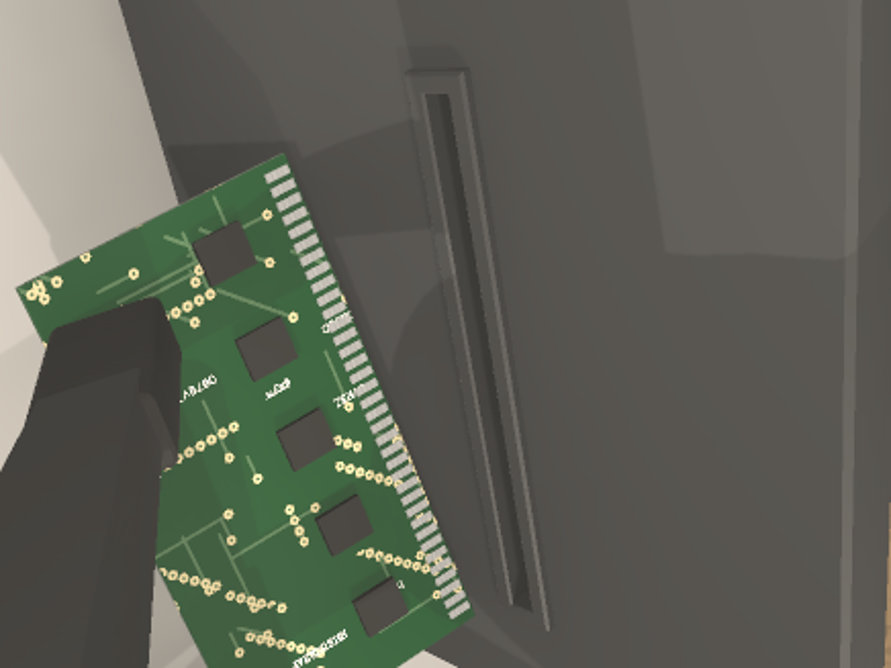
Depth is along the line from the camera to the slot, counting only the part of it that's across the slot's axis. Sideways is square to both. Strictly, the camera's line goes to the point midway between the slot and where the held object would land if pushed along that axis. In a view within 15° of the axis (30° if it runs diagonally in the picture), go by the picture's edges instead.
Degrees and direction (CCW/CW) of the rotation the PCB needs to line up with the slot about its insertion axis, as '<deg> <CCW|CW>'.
13 CW
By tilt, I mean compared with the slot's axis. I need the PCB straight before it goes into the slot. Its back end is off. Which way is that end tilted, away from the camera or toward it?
Away from the camera.
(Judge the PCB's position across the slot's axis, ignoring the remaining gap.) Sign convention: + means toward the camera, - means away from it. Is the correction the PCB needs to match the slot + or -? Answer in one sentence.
The correction is +.
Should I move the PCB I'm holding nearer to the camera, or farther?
I should move it nearer.
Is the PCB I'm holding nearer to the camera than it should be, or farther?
It's farther than it should be.
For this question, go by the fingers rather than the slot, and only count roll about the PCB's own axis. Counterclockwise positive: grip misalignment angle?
+11°
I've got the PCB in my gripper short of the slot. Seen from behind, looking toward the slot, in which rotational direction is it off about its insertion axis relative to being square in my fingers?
Counter-clockwise
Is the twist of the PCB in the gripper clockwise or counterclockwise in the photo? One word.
counterclockwise
